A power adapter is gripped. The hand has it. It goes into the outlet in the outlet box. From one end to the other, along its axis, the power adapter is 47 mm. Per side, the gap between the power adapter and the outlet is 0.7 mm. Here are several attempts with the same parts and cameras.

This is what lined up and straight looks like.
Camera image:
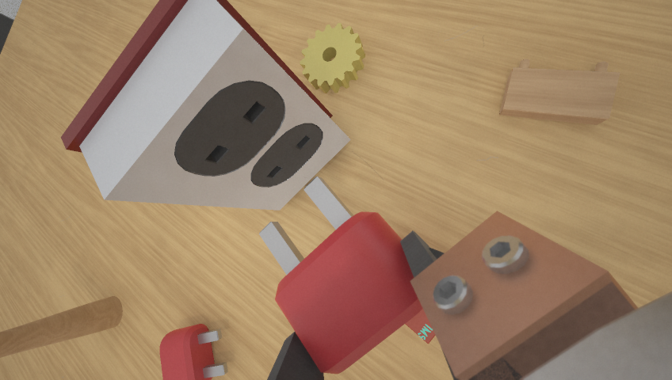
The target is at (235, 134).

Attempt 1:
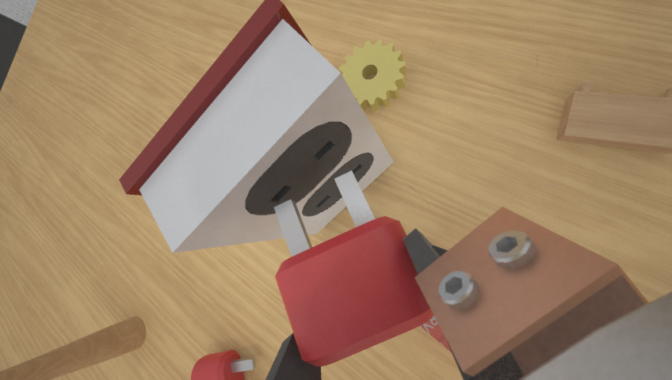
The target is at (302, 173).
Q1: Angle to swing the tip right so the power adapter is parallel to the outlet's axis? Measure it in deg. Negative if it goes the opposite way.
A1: -16

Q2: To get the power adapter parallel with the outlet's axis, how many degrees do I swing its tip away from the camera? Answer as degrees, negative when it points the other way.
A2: +1

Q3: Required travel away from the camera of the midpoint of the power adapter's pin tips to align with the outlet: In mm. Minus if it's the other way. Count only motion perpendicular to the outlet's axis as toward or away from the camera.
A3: +2

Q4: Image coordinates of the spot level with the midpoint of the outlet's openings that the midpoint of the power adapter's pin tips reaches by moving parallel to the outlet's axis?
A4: (299, 172)

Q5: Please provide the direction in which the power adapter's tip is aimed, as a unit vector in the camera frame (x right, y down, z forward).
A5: [-0.39, -0.87, 0.30]

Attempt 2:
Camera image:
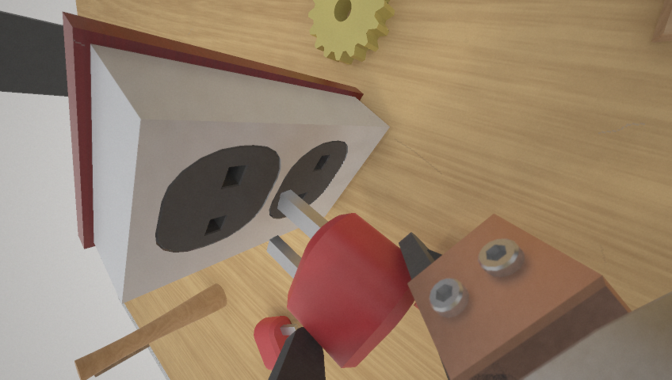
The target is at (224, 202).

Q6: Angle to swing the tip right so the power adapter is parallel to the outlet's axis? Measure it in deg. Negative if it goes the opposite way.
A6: +7

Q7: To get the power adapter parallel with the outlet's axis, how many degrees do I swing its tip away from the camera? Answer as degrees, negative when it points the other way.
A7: -5

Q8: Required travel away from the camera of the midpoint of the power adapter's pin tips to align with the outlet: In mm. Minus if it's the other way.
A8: -11

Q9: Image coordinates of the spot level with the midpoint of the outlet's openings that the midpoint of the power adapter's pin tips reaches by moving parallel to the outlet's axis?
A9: (259, 199)

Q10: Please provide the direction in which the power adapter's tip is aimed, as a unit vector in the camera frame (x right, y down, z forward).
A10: [-0.74, -0.57, 0.36]
